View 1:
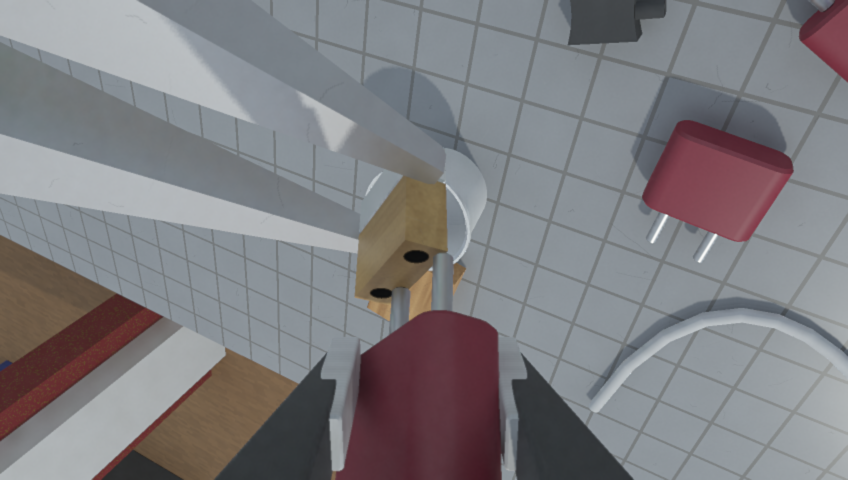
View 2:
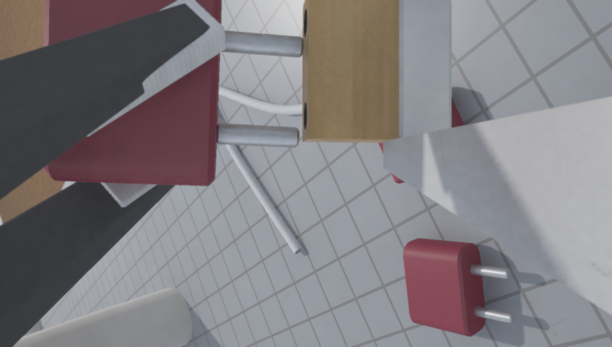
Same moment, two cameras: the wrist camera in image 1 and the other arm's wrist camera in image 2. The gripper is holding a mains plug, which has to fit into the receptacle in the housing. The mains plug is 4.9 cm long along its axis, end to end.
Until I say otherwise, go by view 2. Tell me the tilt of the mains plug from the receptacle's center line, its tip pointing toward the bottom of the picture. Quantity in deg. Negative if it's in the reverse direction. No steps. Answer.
+2

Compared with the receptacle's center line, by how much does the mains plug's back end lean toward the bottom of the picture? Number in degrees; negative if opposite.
-2

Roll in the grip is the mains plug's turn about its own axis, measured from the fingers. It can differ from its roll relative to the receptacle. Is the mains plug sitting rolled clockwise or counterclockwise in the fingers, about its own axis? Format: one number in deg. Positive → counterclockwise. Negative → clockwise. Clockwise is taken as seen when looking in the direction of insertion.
-30

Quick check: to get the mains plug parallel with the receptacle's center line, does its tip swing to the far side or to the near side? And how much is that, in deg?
1 degree to the near side

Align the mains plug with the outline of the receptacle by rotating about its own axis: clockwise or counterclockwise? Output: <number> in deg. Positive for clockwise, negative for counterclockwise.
-3

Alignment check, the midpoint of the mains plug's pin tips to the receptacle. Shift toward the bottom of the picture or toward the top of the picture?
Up

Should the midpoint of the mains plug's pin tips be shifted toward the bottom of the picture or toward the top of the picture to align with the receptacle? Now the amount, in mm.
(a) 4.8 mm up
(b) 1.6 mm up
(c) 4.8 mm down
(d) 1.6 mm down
a

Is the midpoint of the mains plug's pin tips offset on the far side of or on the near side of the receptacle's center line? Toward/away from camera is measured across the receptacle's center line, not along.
Far side

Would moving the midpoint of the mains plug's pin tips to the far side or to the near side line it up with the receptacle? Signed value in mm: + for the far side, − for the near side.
-3.1
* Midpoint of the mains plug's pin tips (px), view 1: [421, 274]
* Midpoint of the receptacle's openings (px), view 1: [397, 276]
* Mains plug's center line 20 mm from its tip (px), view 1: [416, 359]
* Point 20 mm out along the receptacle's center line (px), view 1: [395, 359]
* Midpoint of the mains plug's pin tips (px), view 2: [300, 92]
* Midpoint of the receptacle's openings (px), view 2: [305, 69]
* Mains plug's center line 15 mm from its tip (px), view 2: [228, 88]
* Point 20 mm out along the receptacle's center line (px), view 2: [206, 66]
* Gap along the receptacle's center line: 0.6 mm
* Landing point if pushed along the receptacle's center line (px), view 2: [303, 92]
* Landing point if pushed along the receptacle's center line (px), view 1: [421, 271]

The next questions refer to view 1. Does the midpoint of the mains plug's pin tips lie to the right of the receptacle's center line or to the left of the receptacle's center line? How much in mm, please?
5.3 mm right

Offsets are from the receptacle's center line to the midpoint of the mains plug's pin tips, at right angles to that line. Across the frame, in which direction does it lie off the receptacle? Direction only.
right
